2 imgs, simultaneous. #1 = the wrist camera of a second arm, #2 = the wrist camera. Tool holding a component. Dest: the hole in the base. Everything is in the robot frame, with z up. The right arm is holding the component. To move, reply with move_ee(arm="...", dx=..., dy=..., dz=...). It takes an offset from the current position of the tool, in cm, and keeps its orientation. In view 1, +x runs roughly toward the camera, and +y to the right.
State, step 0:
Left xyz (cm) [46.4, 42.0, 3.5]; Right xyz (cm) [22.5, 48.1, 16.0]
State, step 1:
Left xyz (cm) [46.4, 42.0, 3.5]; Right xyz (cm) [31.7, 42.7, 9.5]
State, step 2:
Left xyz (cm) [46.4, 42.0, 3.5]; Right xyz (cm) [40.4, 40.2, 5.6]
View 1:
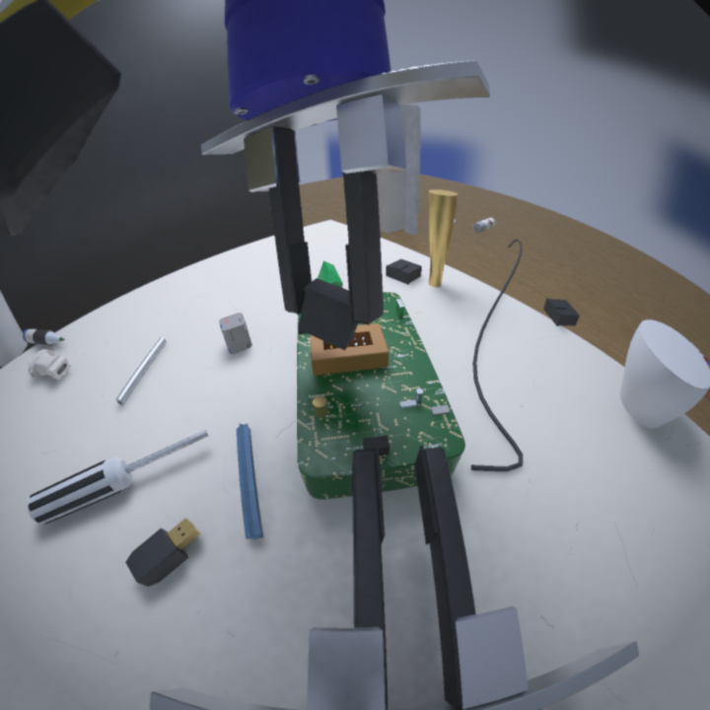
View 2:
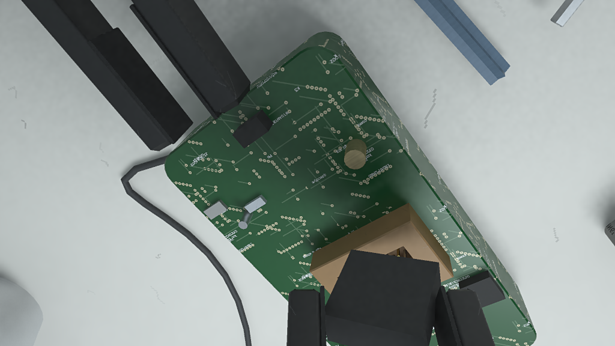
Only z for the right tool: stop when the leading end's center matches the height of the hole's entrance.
move_ee(arm="right", dx=0.0, dy=0.0, dz=-1.1)

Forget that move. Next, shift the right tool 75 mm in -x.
move_ee(arm="right", dx=-7.5, dy=0.0, dz=0.0)
